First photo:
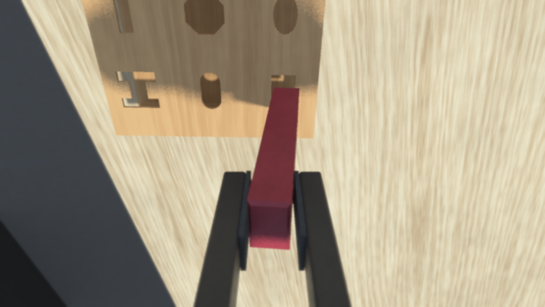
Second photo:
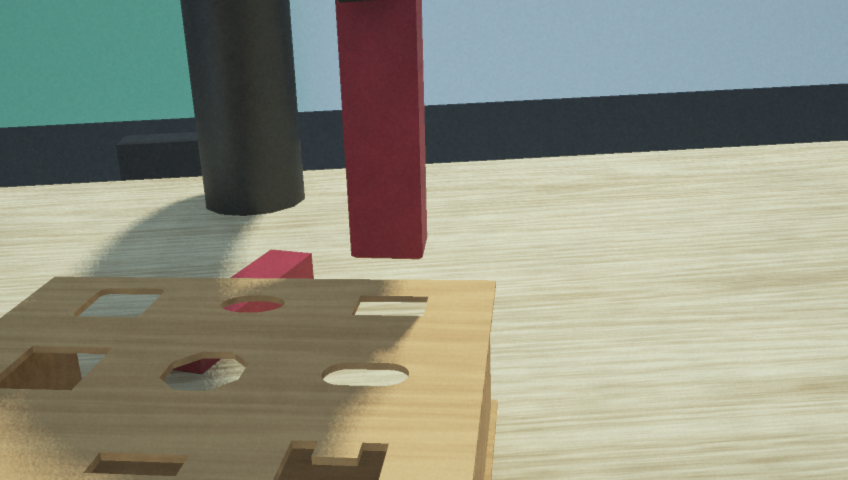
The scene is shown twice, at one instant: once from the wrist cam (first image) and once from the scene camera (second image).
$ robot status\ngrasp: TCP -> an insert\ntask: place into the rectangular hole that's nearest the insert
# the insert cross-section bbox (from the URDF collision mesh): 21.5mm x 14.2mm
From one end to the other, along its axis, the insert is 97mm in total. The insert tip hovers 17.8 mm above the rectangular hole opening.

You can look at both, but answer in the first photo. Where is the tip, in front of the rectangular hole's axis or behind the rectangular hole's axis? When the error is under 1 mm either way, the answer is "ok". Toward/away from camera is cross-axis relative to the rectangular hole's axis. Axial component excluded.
ok

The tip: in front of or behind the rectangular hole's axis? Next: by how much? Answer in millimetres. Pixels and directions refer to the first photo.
0.6 mm behind

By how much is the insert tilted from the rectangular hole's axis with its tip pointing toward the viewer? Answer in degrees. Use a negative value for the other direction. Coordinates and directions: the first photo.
1

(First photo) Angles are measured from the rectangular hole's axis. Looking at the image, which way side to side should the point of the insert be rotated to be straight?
Left

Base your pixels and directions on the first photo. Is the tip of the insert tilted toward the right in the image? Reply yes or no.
yes

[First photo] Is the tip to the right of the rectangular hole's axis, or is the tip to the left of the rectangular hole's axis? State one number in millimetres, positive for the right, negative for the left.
1.4

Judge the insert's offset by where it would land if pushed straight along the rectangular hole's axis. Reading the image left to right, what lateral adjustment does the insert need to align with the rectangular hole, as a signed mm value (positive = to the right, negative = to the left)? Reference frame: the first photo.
-1.4 mm
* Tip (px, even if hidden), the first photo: [286, 104]
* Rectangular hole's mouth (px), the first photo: [283, 92]
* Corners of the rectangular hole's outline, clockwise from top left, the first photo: [271, 74], [295, 75], [294, 109], [270, 108]
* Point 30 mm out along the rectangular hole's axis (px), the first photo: [284, 113]
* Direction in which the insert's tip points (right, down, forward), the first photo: [0.09, -0.54, 0.84]
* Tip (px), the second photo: [390, 250]
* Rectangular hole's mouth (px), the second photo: [390, 305]
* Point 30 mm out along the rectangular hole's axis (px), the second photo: [385, 213]
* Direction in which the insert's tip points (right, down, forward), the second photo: [0.02, 0.91, 0.42]
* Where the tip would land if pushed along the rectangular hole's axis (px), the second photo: [393, 303]
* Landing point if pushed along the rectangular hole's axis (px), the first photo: [285, 93]
